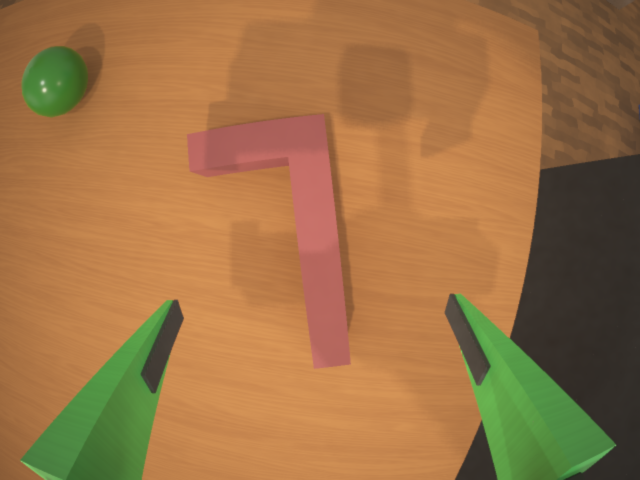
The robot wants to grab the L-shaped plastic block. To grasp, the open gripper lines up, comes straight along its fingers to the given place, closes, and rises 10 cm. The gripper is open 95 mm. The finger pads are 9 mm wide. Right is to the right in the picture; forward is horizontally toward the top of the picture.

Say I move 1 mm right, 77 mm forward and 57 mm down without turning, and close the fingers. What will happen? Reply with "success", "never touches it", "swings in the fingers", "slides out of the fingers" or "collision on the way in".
collision on the way in
